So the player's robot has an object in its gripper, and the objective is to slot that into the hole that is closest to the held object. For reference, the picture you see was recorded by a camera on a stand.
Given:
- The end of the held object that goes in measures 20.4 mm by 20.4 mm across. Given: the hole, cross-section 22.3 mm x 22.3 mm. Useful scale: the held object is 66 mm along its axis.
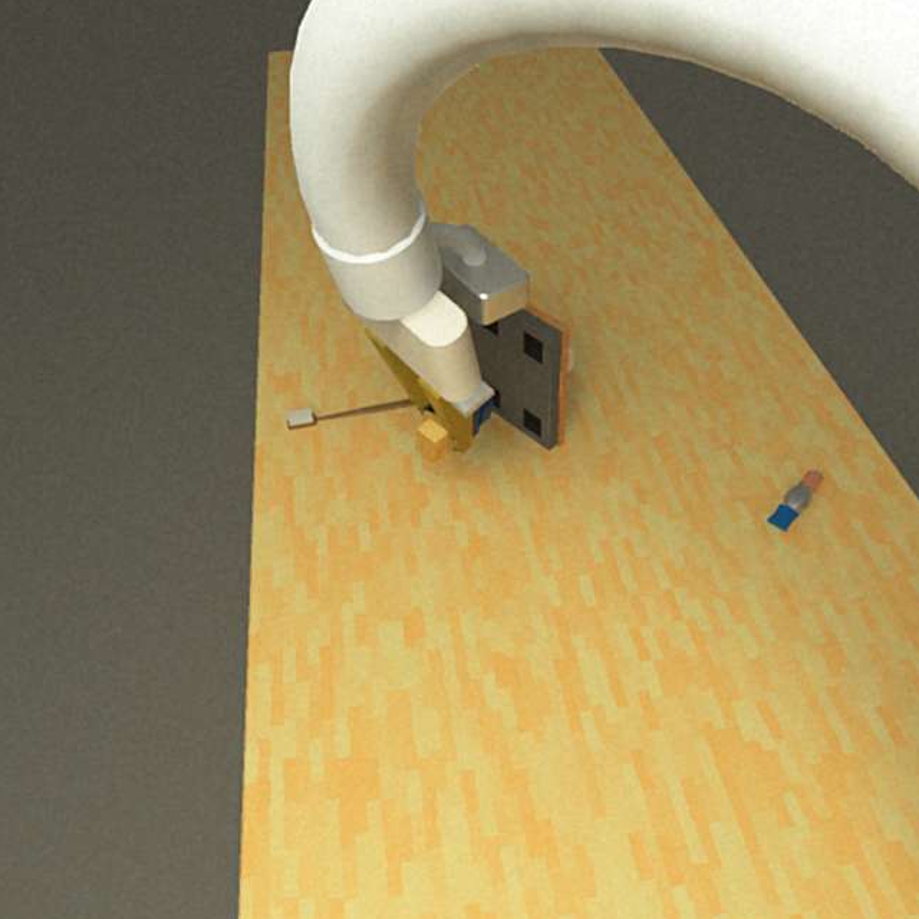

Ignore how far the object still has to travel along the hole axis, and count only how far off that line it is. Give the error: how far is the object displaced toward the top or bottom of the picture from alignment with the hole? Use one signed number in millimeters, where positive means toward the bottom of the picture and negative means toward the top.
+14.4 mm
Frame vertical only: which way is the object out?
Toward the bottom
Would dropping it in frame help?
No
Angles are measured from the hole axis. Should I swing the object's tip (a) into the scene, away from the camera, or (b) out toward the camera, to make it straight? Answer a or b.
b
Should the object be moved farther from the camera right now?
No
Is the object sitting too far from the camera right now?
Yes
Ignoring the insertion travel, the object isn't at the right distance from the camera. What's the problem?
It's too far from the camera.
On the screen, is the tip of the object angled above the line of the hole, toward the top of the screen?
Yes
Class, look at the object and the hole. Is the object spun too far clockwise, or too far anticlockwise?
clockwise
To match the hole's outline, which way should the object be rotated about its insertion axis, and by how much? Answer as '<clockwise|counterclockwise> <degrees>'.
counterclockwise 11
